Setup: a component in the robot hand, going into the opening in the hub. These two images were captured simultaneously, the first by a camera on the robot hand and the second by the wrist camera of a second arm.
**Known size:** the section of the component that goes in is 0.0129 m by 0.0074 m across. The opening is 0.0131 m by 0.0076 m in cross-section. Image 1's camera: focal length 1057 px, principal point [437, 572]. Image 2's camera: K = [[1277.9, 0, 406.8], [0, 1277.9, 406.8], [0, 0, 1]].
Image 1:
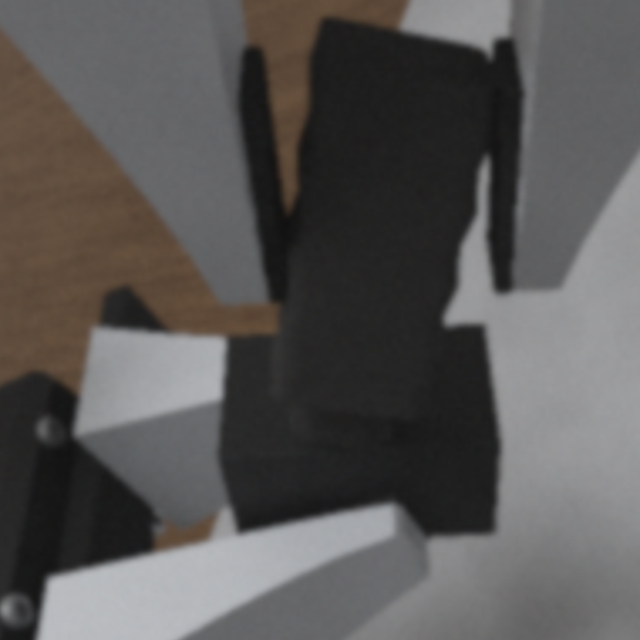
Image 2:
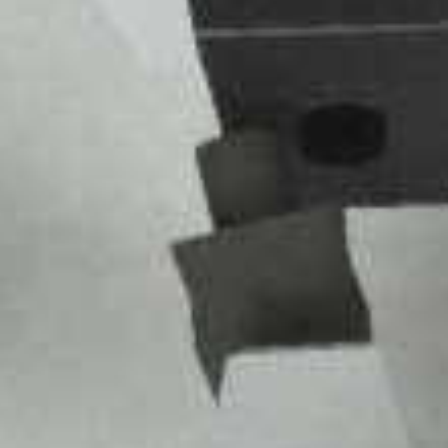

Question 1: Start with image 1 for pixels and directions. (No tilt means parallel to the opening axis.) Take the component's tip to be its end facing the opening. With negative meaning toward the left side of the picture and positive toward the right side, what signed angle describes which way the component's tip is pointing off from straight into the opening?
-14°

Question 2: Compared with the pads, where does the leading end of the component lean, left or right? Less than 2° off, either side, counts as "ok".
left

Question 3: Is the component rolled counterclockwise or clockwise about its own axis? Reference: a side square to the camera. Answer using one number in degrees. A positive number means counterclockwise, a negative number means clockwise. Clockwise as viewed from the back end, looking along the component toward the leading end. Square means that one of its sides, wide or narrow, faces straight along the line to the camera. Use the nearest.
8

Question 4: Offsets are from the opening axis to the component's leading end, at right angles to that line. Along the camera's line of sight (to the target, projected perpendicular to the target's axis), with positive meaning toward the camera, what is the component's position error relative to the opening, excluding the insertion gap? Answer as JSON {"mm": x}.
{"mm": 8.4}

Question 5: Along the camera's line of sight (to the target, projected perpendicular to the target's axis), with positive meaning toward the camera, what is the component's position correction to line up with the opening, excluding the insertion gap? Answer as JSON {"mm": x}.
{"mm": -8.4}

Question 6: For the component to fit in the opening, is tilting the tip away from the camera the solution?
Yes

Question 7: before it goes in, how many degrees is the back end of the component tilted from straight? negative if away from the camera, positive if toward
-11°
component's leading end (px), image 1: [339, 430]
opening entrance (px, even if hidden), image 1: [362, 390]
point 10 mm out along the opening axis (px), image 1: [357, 333]
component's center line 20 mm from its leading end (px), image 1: [365, 288]
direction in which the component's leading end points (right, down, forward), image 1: [-0.21, 0.72, 0.66]
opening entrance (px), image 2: [342, 137]
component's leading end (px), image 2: [240, 145]
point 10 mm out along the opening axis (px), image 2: [347, 246]
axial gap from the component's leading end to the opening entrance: 1.8 mm
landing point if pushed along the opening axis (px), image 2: [239, 125]
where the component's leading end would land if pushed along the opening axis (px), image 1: [340, 440]

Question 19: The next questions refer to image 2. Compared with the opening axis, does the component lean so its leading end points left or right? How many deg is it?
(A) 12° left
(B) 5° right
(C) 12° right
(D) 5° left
A

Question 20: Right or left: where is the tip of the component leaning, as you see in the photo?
left
